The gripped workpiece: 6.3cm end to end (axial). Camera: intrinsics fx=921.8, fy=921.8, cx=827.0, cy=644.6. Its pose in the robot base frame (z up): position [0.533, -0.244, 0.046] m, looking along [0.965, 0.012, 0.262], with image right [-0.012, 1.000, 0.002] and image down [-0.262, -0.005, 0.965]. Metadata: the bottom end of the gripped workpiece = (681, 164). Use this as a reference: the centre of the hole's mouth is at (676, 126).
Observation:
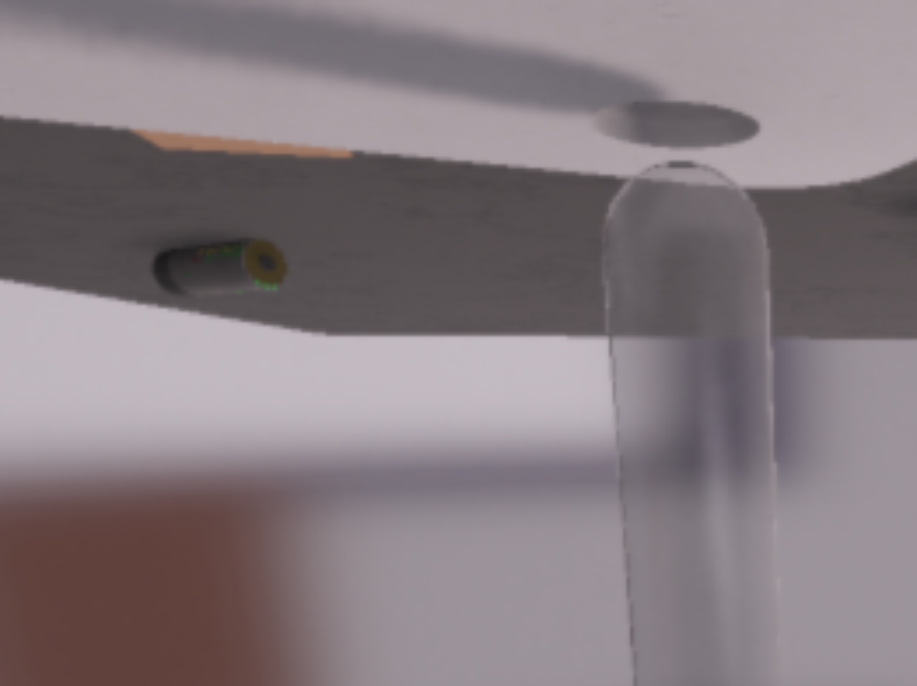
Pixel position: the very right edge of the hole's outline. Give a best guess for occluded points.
(760, 129)
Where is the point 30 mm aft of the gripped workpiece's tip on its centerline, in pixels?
(706, 656)
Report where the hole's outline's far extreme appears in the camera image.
(677, 148)
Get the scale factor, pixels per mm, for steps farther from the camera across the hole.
4.5
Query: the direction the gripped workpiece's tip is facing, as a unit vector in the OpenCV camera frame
[-0.02, -0.97, -0.25]
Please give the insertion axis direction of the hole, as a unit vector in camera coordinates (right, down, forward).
[0.00, -0.96, -0.26]
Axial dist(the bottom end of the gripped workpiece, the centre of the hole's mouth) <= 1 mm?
no
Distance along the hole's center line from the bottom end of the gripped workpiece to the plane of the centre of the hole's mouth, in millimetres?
3.0 mm
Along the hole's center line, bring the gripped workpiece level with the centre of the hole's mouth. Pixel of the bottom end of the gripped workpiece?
(679, 108)
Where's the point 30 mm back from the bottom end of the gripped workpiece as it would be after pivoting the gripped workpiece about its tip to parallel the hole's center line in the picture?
(701, 655)
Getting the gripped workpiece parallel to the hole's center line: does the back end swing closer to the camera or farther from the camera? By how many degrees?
farther, 1°
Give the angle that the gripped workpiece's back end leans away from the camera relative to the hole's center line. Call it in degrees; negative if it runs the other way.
-1
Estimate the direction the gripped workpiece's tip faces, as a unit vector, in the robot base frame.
[0.01, -0.01, -1.00]
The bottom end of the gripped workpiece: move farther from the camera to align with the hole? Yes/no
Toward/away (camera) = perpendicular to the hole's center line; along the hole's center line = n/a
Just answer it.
yes
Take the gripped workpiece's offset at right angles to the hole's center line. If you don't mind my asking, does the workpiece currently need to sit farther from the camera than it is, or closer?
farther
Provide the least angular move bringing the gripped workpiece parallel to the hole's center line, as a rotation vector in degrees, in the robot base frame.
[1, 1, 0]
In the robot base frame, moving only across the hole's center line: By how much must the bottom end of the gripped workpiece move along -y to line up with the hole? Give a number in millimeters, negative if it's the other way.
0.7
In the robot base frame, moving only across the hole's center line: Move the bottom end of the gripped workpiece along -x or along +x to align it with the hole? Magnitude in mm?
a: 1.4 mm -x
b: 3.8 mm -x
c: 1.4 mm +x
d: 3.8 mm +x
d
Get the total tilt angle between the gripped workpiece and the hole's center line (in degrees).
1°
